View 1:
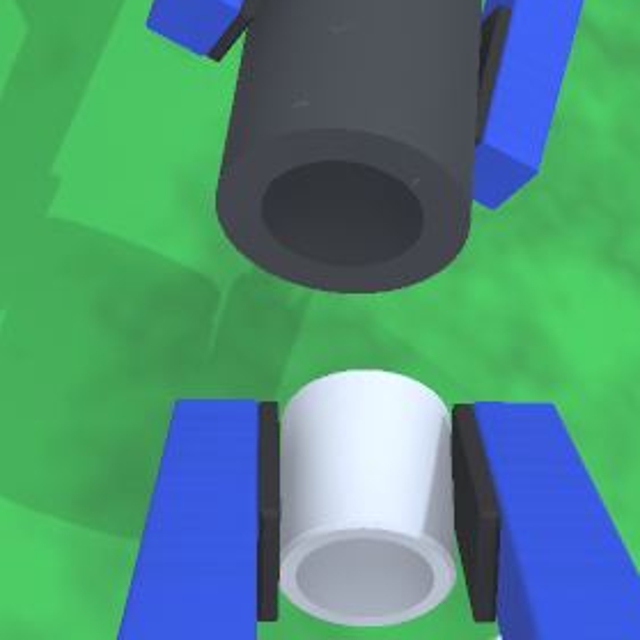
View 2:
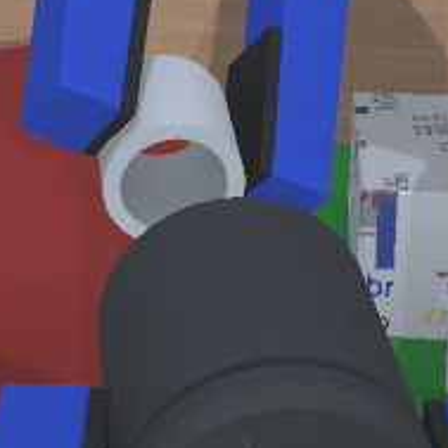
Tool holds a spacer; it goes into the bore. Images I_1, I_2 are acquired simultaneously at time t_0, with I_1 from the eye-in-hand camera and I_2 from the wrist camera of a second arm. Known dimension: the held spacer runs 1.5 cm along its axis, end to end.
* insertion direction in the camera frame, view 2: [0.09, 0.35, -0.93]
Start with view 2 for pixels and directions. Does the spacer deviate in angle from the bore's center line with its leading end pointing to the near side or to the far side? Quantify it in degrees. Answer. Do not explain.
7 deg to the far side
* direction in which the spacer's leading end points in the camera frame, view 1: [0.03, -0.65, 0.76]
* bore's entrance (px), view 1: [342, 215]
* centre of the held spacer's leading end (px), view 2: [174, 186]
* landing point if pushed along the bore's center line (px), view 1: [386, 215]
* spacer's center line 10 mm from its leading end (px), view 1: [365, 523]
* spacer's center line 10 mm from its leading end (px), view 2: [164, 136]
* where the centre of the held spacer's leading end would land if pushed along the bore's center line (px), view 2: [197, 297]
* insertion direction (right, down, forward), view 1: [0.10, -0.72, 0.69]
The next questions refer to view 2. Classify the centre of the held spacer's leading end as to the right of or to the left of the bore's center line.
left
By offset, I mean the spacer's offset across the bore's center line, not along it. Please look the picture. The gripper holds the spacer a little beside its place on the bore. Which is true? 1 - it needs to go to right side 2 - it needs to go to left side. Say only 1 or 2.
1
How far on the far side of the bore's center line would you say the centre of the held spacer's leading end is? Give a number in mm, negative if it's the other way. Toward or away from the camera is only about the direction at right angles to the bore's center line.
-3.2
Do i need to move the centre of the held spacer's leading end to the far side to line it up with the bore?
yes
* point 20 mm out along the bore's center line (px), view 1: [321, 391]
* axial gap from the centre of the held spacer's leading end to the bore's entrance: 23.3 mm
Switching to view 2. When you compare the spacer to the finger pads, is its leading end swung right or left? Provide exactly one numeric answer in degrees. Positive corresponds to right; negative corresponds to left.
-2
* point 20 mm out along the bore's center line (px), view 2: [210, 222]
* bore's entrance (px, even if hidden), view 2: [234, 321]
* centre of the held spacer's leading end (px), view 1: [366, 424]
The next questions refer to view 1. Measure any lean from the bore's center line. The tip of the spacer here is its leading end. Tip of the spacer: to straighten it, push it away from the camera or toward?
Toward
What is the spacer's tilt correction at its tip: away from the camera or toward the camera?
The tip needs 6° toward the camera.
